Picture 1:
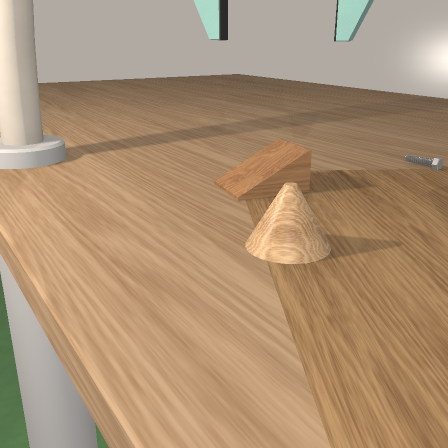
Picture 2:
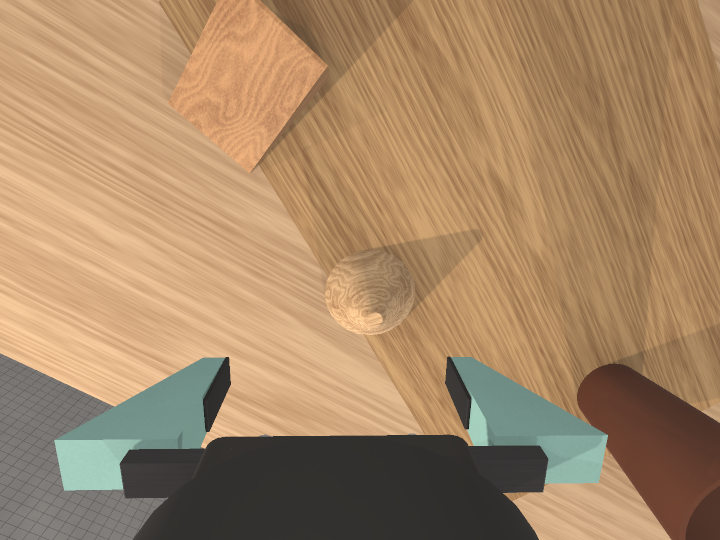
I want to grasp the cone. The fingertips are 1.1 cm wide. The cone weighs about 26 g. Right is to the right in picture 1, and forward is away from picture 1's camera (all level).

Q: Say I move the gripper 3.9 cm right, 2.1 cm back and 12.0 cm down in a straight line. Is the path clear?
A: No.
